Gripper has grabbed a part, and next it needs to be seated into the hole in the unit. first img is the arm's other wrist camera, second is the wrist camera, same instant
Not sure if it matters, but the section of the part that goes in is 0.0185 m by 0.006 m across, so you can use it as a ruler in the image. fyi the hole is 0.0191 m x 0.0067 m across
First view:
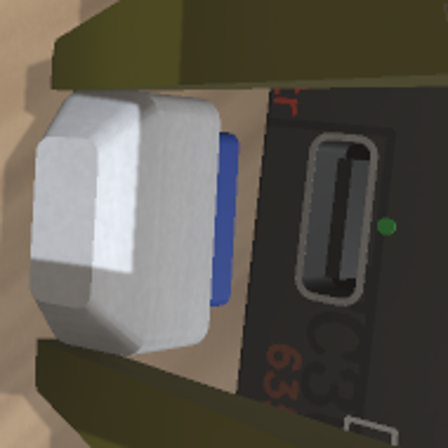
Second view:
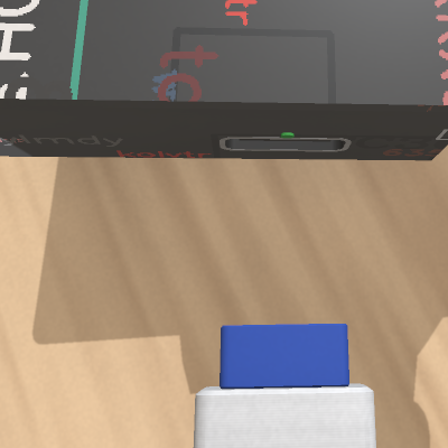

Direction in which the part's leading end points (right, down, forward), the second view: [-0.02, -0.93, 0.37]
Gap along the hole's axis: 27.0 mm
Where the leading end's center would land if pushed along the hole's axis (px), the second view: (284, 146)
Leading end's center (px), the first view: (210, 217)
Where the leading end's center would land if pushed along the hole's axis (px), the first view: (322, 216)
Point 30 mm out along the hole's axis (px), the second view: (285, 346)
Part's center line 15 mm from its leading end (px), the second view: (285, 438)
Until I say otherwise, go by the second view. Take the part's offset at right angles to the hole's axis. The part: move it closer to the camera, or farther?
Closer
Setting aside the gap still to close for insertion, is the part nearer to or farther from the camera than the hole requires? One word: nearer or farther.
farther
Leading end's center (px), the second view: (284, 324)
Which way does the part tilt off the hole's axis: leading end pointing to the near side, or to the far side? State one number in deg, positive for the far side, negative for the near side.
0
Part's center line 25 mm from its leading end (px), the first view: (69, 221)
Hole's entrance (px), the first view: (335, 218)
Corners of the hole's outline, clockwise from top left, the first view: (317, 138), (372, 143), (354, 301), (300, 290)
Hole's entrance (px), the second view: (285, 144)
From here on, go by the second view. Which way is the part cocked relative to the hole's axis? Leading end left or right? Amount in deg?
0°
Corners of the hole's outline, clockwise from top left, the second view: (224, 138), (347, 139), (341, 150), (225, 149)
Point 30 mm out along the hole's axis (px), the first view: (209, 220)
